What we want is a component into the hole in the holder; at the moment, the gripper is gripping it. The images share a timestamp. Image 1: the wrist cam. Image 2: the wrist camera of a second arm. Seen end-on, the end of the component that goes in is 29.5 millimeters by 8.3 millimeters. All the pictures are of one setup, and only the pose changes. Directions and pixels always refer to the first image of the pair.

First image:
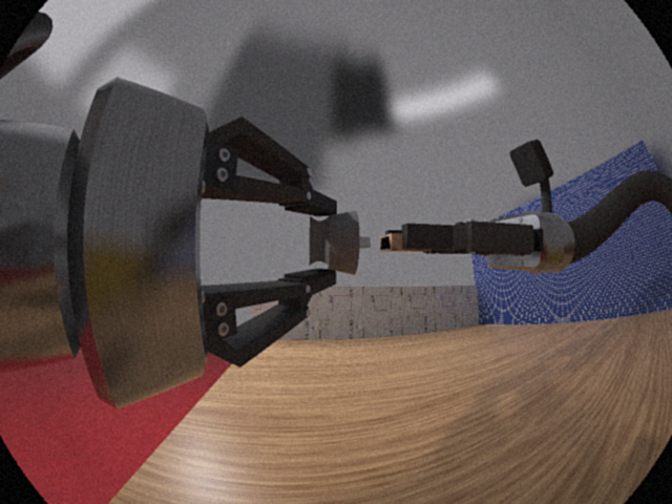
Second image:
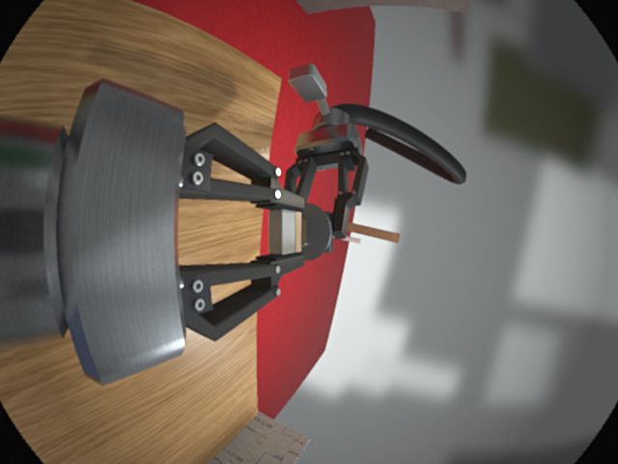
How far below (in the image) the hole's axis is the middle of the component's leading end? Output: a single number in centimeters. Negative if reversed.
0.00
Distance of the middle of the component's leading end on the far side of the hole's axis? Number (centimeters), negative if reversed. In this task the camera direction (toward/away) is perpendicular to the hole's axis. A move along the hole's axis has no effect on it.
0.00
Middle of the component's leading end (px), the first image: (367, 243)
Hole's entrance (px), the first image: (385, 243)
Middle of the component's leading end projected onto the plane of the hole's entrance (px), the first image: (385, 243)
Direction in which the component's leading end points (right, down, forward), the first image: [1.00, 0.01, 0.06]

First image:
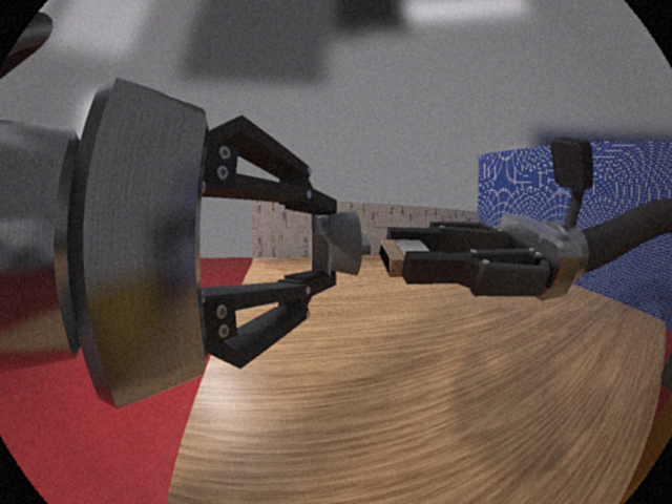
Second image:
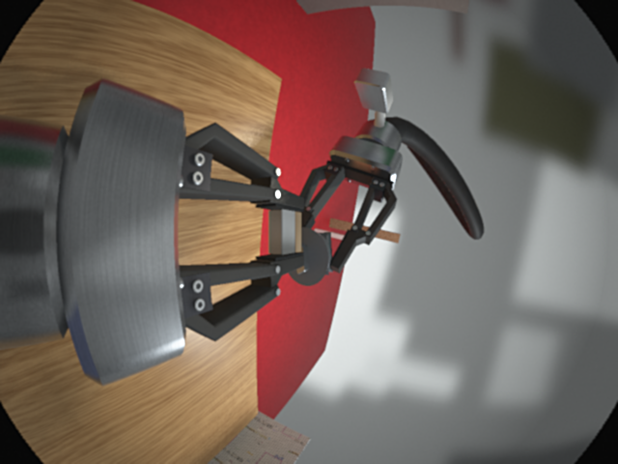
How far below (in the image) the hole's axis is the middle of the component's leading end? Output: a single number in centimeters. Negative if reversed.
-1.07
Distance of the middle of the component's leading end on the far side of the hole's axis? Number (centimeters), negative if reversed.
2.27
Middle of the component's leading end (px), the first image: (366, 242)
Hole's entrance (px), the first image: (384, 257)
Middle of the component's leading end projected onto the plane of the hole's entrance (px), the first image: (377, 242)
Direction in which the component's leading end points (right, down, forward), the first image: [0.99, -0.01, 0.12]
